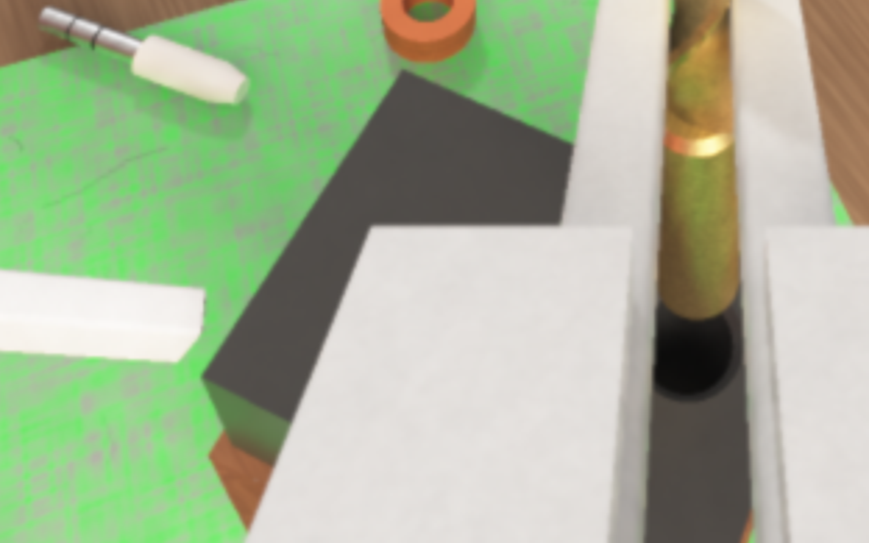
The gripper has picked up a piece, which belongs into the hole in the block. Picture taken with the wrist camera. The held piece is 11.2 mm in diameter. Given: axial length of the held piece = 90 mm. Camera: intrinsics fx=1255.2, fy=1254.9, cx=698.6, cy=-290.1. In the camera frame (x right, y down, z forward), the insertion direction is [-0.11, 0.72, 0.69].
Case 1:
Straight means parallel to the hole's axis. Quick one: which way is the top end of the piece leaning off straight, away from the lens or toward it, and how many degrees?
Away from the lens, 3°
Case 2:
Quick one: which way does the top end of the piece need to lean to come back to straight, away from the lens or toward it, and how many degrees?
Toward the lens, 3°
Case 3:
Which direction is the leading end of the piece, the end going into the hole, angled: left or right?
right
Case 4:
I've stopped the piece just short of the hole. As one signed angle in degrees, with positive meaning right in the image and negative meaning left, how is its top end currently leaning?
-8°
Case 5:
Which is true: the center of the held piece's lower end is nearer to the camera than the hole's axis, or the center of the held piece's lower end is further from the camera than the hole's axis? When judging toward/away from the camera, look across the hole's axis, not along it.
further
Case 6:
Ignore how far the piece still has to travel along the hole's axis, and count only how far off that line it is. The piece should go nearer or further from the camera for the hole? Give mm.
Nearer, 4 mm.
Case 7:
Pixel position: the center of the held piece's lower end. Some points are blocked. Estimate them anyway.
[697, 280]
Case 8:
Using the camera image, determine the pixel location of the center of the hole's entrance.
[686, 339]
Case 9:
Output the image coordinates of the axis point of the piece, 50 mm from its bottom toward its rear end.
[696, 53]
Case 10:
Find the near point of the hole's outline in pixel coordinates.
[673, 389]
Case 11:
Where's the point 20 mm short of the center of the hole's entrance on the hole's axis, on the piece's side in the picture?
[703, 280]
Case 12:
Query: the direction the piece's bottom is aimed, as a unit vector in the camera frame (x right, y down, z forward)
[0.00, 0.78, 0.63]
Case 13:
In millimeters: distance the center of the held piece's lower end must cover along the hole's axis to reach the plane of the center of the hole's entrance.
10 mm
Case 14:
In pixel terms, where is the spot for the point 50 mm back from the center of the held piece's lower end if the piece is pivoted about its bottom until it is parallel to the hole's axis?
[749, 90]
